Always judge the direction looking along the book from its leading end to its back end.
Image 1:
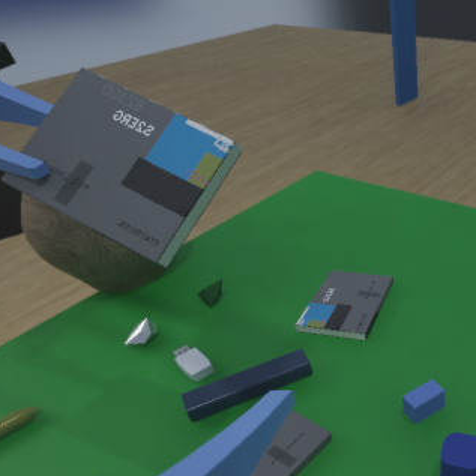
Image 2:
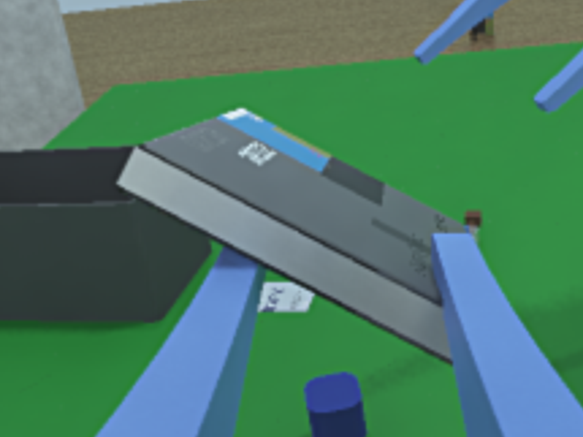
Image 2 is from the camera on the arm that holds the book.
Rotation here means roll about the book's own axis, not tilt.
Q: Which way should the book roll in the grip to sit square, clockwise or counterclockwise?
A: clockwise
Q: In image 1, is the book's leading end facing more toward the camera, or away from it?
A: toward
